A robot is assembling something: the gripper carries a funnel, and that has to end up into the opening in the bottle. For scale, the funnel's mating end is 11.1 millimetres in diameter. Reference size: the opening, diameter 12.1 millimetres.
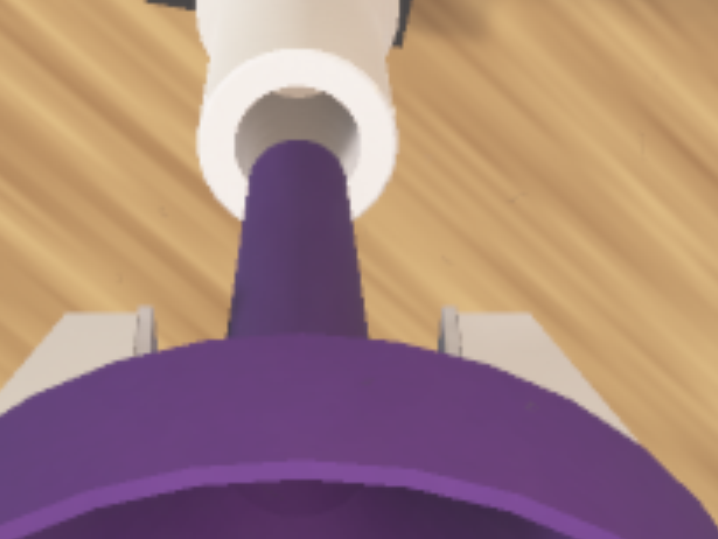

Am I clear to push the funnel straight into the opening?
Yes. It's lined up and straight, so guide it straight in.

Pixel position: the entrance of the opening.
(297, 146)

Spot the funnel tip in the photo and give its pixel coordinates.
(297, 185)

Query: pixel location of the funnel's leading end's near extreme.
(297, 139)

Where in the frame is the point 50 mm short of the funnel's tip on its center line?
(297, 493)

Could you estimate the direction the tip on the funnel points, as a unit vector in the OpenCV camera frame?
[0.00, -0.43, 0.90]

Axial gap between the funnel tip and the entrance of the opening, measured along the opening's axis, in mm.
9.9 mm

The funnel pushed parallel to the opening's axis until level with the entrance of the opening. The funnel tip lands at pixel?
(297, 146)
